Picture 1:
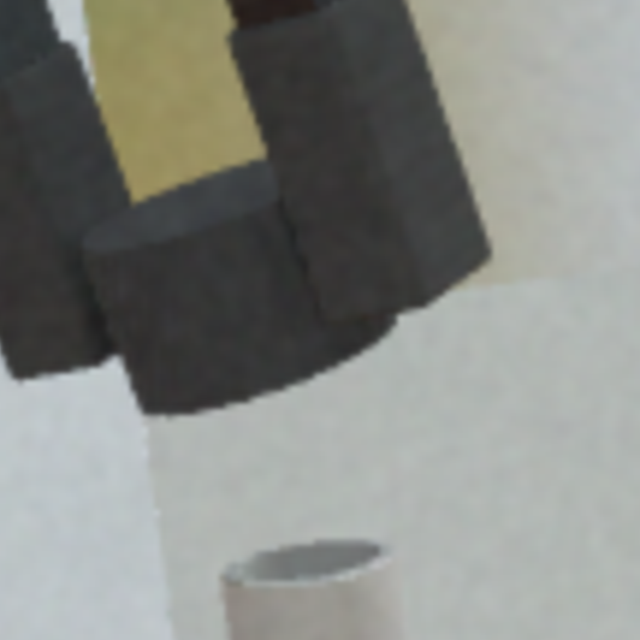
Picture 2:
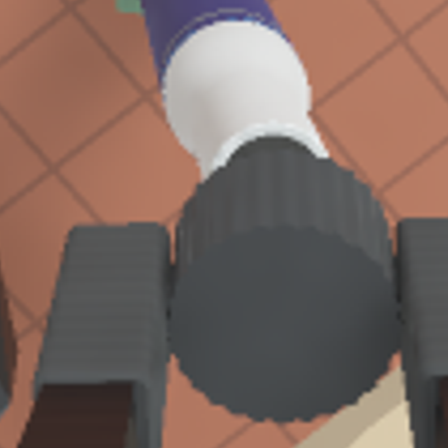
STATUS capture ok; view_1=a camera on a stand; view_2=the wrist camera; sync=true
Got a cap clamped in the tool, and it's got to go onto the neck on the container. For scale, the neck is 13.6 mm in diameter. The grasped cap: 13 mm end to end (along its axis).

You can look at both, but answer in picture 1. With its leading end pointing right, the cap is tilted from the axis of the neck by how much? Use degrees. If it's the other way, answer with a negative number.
12
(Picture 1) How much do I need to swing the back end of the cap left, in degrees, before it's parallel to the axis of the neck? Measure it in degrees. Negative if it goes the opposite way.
-12
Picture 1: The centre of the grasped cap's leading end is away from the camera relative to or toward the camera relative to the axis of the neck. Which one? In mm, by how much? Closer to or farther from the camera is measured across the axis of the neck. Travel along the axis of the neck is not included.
1 mm away
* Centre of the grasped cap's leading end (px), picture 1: (268, 362)
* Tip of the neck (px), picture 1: (308, 560)
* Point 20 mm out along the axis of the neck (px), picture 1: (273, 303)
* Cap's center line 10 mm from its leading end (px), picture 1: (224, 239)
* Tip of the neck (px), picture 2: (271, 184)
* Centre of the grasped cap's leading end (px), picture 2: (282, 244)
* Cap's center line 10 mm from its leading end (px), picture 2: (283, 305)
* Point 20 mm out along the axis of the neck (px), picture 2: (302, 262)
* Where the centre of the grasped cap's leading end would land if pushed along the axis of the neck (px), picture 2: (260, 185)
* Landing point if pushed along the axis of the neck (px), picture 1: (295, 560)
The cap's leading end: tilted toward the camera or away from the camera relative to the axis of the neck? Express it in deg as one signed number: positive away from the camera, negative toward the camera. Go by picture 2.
-6
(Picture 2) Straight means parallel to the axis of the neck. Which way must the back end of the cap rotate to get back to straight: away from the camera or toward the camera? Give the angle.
Toward the camera, 6°
